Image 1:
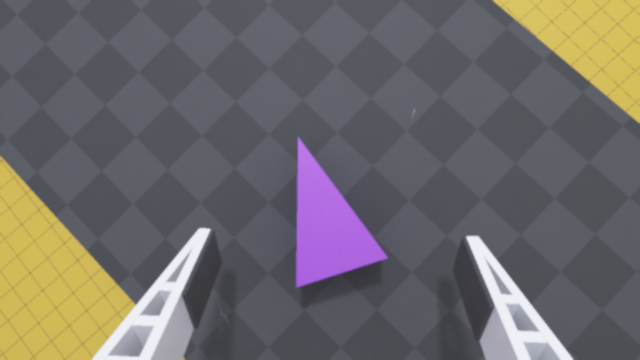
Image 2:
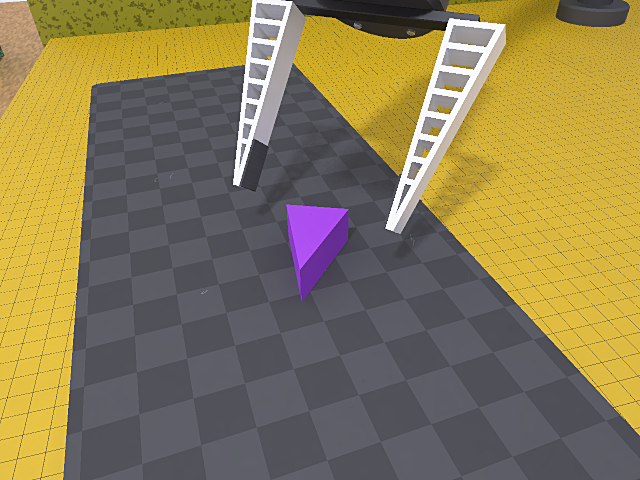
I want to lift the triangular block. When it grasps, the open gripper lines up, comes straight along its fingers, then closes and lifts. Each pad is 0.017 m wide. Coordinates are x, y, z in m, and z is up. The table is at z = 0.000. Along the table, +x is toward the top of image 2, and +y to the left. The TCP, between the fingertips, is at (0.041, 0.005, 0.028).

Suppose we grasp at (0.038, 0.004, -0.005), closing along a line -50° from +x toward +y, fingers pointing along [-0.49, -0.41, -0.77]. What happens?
A finger hits the table on the way in.
